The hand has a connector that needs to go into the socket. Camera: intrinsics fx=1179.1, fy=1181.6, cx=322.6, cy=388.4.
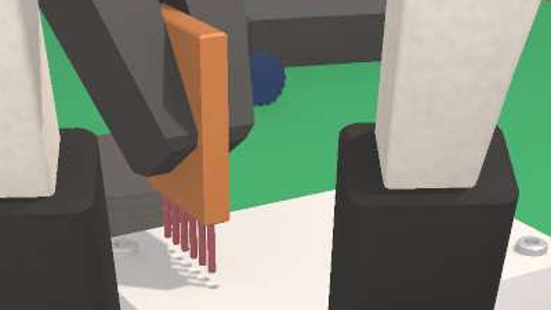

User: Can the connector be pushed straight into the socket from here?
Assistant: Yes. It's lined up and straight, so slide it straight in.
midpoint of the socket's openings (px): (190, 268)
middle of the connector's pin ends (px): (189, 253)
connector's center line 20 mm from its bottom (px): (184, 105)
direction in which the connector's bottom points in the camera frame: [-0.03, 0.86, 0.52]
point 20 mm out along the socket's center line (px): (184, 122)
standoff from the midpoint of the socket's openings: 2.1 mm
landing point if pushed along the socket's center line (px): (190, 268)
